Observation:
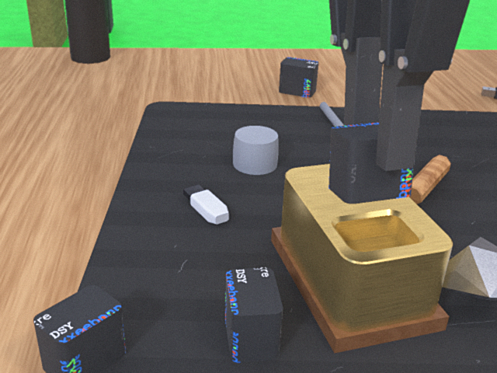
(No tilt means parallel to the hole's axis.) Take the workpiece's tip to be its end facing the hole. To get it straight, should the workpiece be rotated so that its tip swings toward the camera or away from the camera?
Away from the camera
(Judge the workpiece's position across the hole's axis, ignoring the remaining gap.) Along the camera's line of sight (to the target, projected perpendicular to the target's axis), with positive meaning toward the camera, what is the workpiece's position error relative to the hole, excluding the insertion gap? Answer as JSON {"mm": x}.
{"mm": 3.3}
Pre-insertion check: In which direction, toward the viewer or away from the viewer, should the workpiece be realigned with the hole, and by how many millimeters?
Away from the viewer, 3.3 mm
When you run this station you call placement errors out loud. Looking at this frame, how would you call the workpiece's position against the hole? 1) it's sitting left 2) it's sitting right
1
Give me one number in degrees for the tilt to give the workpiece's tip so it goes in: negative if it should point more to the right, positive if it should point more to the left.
+5°
